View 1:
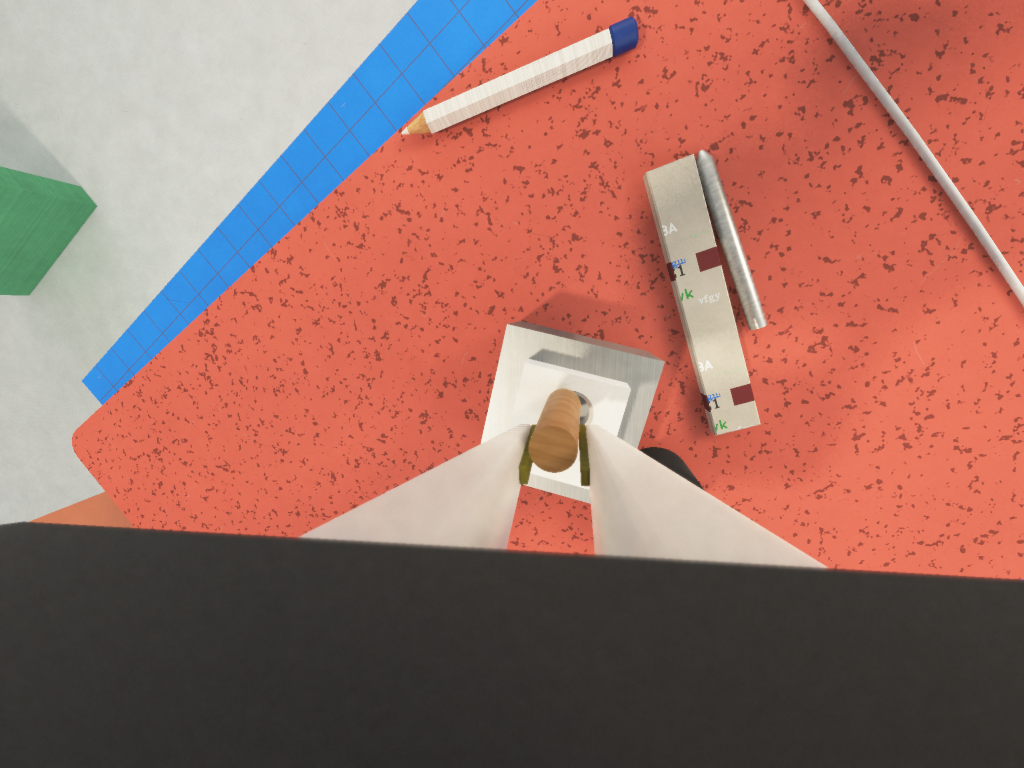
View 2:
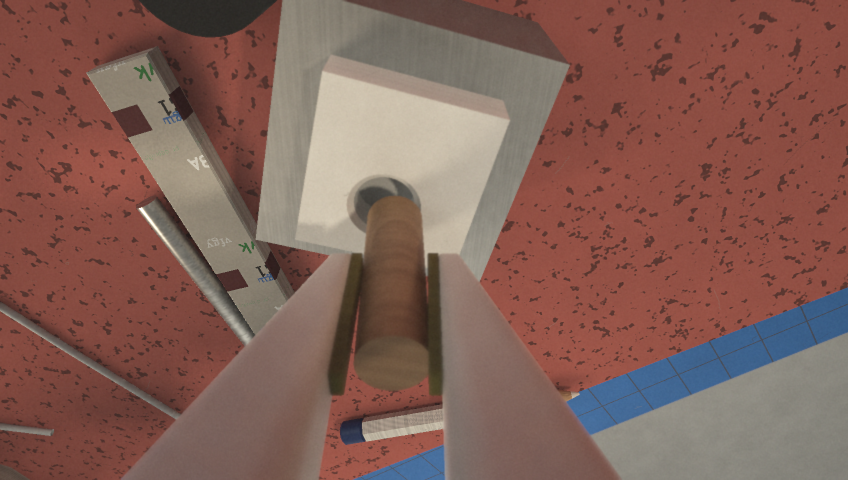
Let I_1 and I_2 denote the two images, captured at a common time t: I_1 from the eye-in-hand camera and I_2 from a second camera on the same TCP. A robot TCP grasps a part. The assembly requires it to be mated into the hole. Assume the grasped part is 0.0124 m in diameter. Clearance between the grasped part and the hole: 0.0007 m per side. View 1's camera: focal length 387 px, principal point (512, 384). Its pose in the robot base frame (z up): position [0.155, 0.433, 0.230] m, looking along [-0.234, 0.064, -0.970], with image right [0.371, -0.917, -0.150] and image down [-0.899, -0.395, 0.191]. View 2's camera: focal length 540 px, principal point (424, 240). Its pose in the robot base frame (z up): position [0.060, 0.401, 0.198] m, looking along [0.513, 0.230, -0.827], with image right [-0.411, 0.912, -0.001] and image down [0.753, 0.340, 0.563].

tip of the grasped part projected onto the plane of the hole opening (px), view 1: (563, 405)

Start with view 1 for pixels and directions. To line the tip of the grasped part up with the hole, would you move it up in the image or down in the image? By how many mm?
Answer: 2.9 mm down

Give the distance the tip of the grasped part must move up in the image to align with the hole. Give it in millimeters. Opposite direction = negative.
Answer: -2.9
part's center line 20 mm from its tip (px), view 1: (559, 421)
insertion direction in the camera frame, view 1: [0.15, -0.19, 0.97]

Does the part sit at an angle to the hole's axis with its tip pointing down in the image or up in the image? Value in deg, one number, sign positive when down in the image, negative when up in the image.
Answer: -1
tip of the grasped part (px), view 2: (394, 219)
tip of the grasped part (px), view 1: (563, 405)
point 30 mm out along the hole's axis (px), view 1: (569, 440)

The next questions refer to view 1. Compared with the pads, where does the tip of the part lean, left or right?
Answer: right

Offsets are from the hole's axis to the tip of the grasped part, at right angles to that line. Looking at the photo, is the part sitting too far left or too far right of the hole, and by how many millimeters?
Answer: Too far left, 2.5 mm

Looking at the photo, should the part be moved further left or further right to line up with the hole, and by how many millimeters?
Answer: Further right, 2.5 mm
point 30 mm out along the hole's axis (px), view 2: (373, 293)
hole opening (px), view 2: (383, 207)
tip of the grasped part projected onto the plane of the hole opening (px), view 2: (394, 218)
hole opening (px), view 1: (570, 413)

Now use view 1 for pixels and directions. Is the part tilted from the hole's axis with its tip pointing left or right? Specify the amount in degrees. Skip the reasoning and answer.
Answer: 2° right

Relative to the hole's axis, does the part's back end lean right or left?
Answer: left
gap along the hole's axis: 0.4 mm
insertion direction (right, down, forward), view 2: [0.00, -0.56, 0.83]
